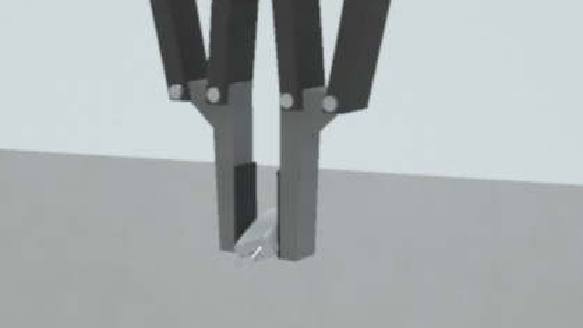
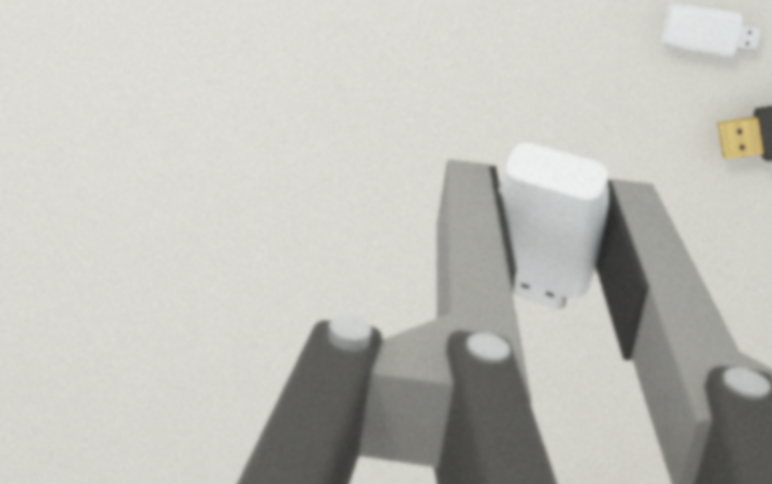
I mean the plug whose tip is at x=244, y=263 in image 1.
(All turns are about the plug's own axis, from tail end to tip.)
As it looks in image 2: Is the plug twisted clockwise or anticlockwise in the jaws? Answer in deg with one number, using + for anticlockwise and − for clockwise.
-19.2
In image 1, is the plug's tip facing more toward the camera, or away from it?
toward
